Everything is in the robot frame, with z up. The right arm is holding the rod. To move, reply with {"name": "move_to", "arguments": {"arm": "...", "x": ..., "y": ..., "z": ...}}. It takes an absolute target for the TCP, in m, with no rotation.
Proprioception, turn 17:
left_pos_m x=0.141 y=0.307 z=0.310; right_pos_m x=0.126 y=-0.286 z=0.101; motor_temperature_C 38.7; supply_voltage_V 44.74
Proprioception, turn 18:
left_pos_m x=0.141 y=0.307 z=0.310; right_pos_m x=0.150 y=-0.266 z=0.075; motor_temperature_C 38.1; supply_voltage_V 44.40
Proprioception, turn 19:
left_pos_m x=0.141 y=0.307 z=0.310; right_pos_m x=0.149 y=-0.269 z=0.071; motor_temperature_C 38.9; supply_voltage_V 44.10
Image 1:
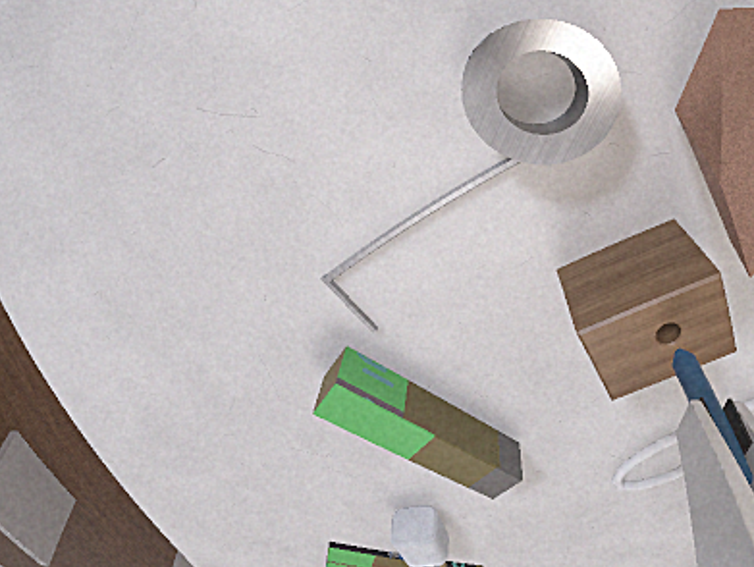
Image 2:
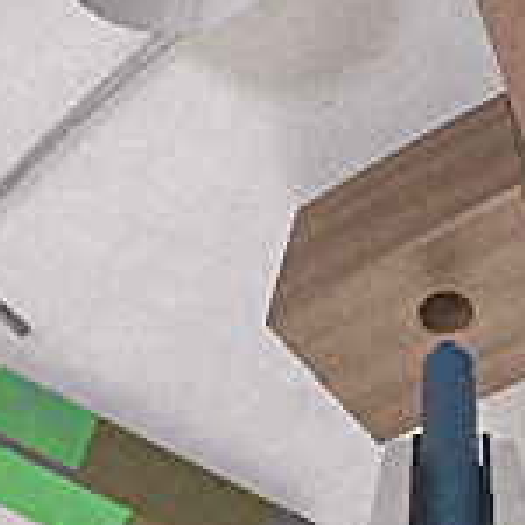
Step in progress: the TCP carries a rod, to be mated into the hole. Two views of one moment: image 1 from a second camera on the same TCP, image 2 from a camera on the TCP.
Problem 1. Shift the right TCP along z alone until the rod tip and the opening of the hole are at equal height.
{"name": "move_to", "arguments": {"arm": "right", "x": 0.149, "y": -0.269, "z": 0.063}}
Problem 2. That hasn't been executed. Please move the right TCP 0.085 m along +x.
{"name": "move_to", "arguments": {"arm": "right", "x": 0.234, "y": -0.269, "z": 0.071}}
